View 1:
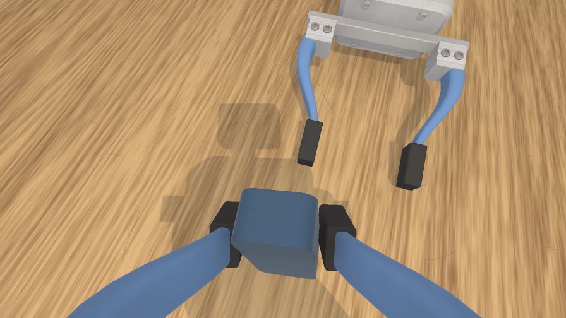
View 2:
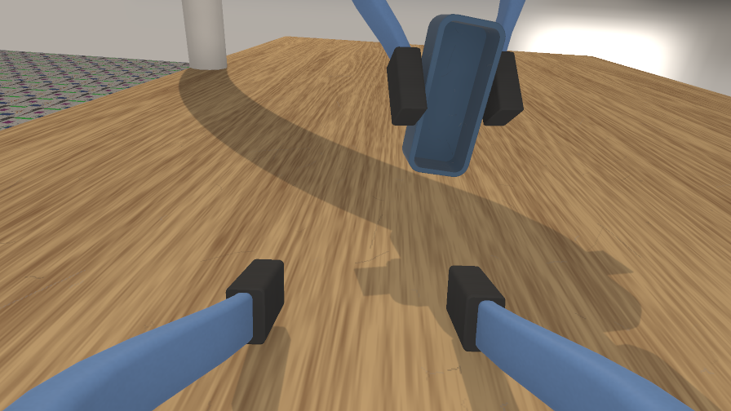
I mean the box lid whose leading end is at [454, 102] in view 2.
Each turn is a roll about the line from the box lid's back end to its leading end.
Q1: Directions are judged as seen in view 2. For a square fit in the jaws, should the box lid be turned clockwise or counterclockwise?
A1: counterclockwise
